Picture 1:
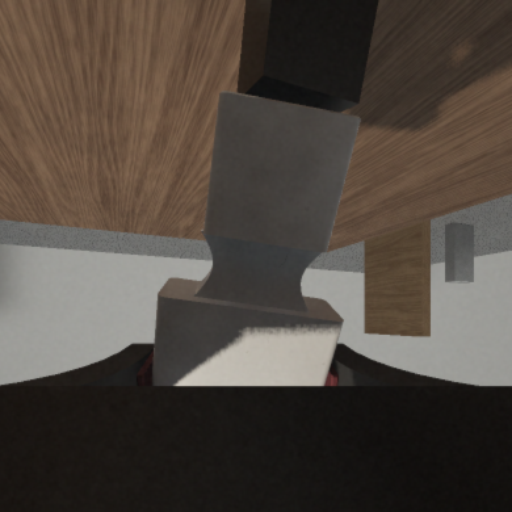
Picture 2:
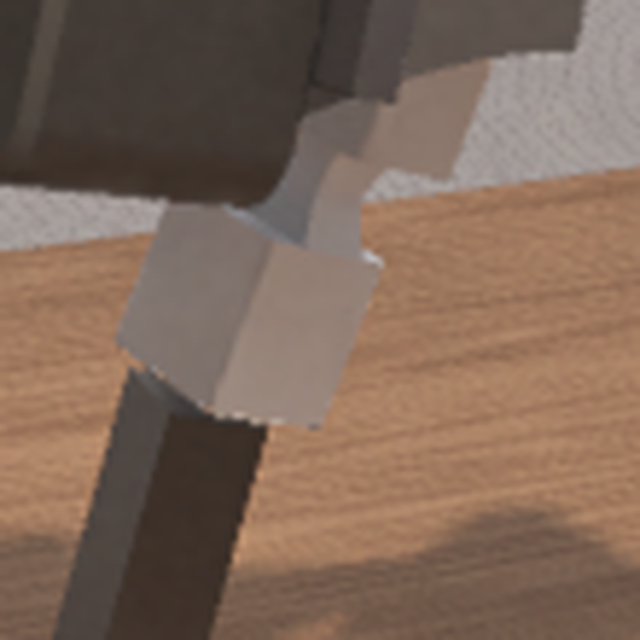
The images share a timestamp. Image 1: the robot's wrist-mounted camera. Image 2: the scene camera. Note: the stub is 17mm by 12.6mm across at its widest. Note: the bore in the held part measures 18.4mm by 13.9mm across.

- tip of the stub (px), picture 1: (294, 103)
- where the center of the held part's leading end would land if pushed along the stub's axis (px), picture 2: (211, 402)
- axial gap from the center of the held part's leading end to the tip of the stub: 2.0 mm
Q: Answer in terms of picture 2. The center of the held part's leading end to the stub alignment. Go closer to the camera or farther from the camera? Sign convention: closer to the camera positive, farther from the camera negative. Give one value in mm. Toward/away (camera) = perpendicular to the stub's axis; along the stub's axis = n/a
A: -0.5
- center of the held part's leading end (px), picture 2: (216, 386)
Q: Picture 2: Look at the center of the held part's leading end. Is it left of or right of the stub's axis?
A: right
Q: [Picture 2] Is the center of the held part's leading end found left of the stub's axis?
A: no
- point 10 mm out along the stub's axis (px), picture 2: (221, 316)
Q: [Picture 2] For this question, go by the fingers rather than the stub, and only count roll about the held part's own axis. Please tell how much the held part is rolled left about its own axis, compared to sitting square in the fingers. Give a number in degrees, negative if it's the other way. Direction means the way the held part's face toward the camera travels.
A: 1
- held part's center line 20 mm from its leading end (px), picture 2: (277, 227)
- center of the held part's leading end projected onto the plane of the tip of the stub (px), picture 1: (285, 104)
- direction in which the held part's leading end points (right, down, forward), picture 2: [-0.35, 0.93, -0.03]
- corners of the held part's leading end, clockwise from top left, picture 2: (108, 340), (224, 360), (325, 432), (207, 414)
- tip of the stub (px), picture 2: (198, 398)
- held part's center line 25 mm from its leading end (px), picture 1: (258, 257)
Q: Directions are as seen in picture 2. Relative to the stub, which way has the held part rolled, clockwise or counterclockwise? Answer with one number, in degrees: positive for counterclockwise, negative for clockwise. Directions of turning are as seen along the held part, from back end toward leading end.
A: 17
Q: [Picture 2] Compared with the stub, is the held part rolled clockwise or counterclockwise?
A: counterclockwise
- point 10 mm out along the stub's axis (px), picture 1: (285, 166)
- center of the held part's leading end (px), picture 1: (283, 117)
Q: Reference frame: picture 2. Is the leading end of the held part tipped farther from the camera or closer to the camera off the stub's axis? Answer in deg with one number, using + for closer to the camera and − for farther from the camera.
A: 1
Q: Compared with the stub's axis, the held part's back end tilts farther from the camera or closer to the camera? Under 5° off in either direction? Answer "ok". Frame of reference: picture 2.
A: ok
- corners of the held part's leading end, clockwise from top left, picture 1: (219, 88), (363, 116), (329, 137), (222, 117)
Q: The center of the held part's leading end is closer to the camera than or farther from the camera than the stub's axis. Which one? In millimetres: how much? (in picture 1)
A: 0.8 mm farther
